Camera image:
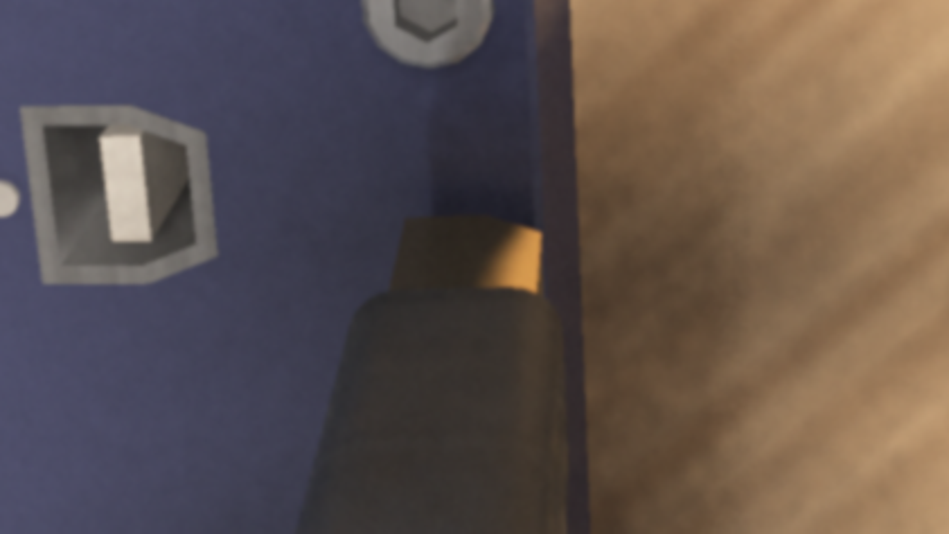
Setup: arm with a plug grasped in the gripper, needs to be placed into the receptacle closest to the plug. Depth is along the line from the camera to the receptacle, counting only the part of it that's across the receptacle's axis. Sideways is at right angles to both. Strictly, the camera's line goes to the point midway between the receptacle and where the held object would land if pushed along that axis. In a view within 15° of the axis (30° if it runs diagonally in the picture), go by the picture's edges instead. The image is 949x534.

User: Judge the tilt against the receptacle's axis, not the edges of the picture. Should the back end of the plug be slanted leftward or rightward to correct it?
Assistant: It should be slanted leftward.
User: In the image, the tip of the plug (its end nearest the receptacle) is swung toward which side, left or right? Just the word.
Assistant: left
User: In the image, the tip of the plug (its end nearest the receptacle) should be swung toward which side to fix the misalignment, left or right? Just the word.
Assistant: right
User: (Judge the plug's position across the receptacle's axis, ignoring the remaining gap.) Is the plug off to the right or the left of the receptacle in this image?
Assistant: The right
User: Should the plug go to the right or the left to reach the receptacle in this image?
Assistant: The left
